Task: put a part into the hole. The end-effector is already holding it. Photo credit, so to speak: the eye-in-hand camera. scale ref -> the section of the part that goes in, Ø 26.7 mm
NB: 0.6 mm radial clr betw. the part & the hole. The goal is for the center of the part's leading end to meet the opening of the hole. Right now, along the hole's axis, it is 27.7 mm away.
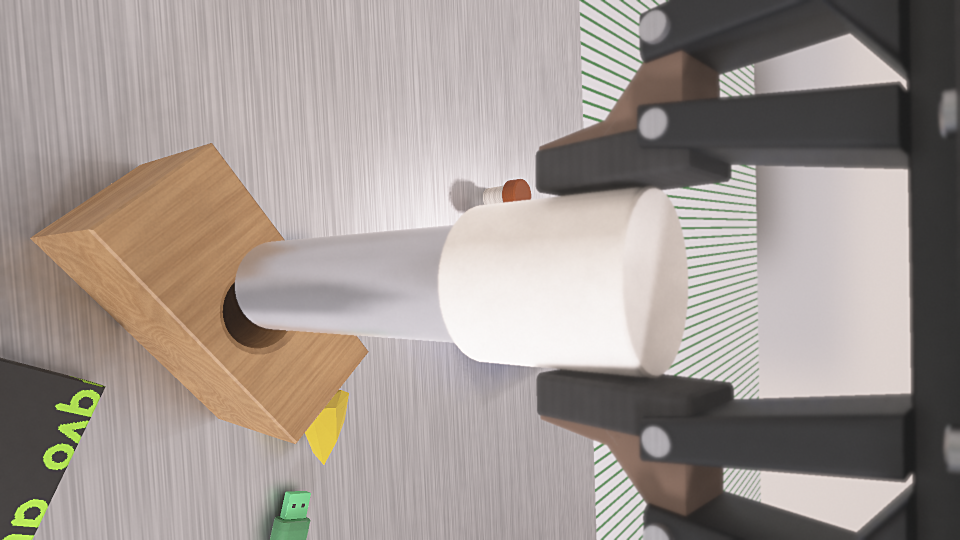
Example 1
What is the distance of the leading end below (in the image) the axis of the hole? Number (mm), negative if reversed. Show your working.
Leading end at (272, 285), hole at (263, 309)
Gap along the axis ≈ 27.7 mm
Pushed straight in, it lands at (227, 284)
Its miss has a component of 23.4 px toward the top of the picture
Scale that way ≈ 2.89 px/mm
Offset = 23.4 / 2.89 = 8.1 mm
=> -8.1
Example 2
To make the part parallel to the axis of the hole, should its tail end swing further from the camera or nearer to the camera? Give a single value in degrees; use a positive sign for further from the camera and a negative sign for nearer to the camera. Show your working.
Leading end at (272, 285)
50 mm back along its center line: (386, 284)
If it were straight, that would be at (382, 287)
The difference has a component of 3.9 px further from the camera
At about 3.01 px/mm, that's 3.9 / 3.01 = 1.3 mm
Its tail end leans asin(1.3 / 50) = 1° that way, so its leading end points nearer to the camera
=> -1
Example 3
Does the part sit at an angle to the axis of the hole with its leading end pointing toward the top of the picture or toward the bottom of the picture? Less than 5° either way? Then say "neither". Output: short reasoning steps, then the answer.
Leading end at (272, 285)
50 mm back along its center line: (386, 284)
If it were straight, that would be at (382, 287)
The difference has a component of 3.8 px toward the top of the picture
At about 3.98 px/mm, that's 3.8 / 3.98 = 1.0 mm
Its tail end leans asin(1.0 / 50) = 1° that way, so its leading end points toward the bottom of the picture
=> neither
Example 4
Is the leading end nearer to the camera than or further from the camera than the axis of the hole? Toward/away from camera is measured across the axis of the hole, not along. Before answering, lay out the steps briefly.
Leading end at (272, 285), hole at (263, 309)
Gap along the axis ≈ 27.7 mm
Pushed straight in, it lands at (227, 284)
Its miss has a component of 38.0 px nearer to the camera
Scale that way ≈ 2.72 px/mm
Offset = 38.0 / 2.72 = 14.0 mm
=> Nearer
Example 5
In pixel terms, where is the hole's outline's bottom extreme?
(260, 348)
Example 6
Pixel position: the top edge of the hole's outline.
(266, 270)
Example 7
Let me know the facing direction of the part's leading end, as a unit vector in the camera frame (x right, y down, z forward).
[-0.79, 0.02, 0.61]
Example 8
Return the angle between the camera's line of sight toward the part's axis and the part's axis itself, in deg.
33
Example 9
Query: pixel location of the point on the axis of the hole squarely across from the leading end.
(309, 312)
